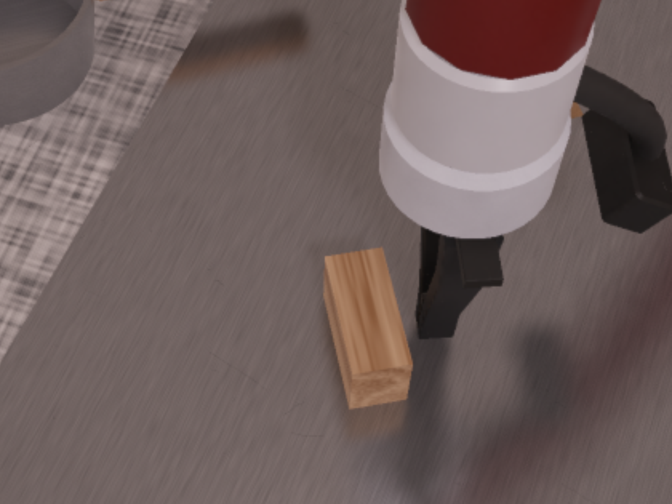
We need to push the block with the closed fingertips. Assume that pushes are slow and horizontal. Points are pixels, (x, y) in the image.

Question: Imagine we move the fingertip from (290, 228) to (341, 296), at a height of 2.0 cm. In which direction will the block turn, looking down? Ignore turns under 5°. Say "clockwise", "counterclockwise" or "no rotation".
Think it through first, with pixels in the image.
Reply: In the image, it goes mostly down.
The center of mass is at (365, 328).
The push's line passes through the center of mass.
Pushing down, through the center of mass, slides it with almost no turn.
Answer: no rotation
